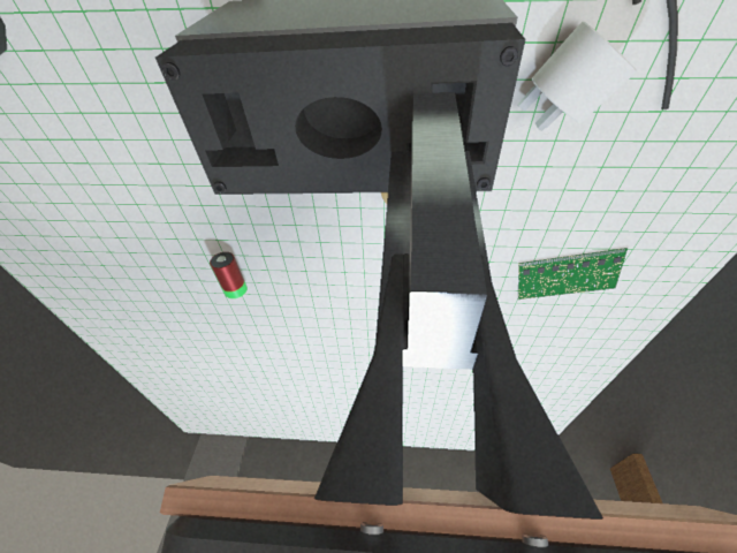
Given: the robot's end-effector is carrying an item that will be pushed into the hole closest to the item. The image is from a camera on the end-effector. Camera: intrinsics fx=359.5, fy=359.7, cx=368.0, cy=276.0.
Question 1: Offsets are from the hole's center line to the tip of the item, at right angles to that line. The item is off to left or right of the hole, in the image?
Left
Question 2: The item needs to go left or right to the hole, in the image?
Right
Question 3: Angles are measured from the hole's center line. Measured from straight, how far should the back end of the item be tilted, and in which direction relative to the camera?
2°, toward the camera
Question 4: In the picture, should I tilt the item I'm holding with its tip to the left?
Yes
